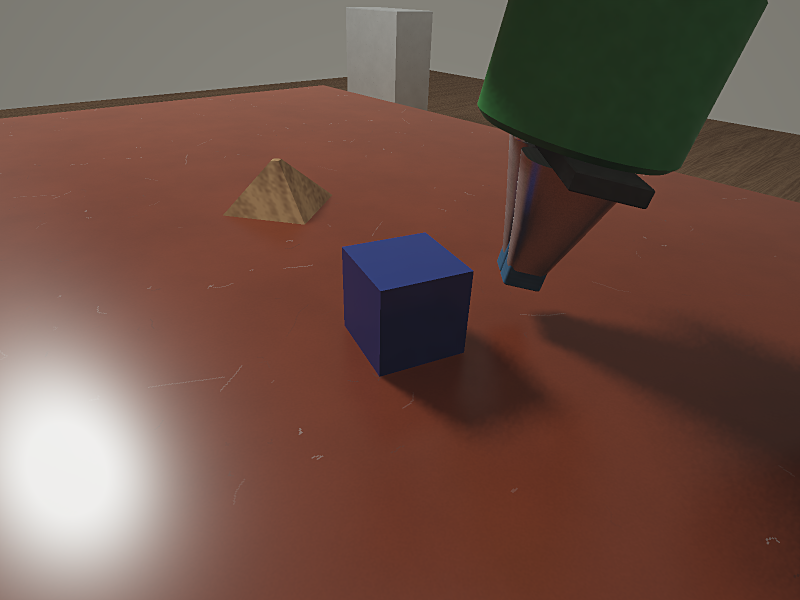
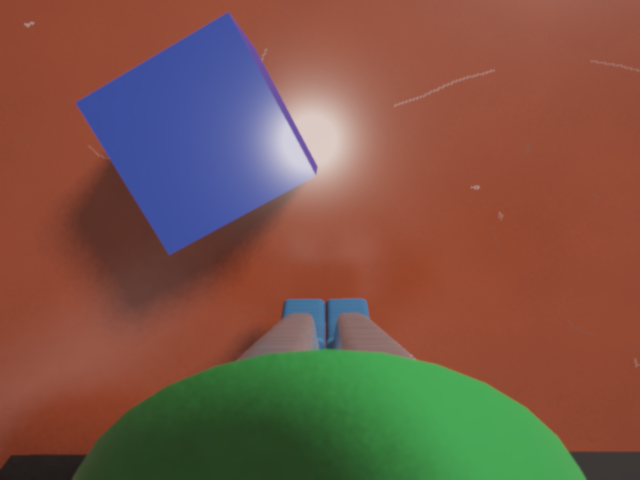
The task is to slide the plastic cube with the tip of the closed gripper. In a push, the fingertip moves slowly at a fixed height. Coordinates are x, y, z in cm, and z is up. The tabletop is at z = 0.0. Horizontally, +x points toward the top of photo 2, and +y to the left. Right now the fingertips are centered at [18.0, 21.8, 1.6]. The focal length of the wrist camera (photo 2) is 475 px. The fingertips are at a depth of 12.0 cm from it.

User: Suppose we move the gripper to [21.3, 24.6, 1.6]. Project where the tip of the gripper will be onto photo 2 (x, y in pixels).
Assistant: [208, 194]

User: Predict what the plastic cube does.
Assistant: It slides, and turns clockwise by about 30° (seen from above).

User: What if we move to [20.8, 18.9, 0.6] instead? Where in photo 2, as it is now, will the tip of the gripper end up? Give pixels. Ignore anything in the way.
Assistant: [435, 209]

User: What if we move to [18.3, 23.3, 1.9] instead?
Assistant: [263, 318]
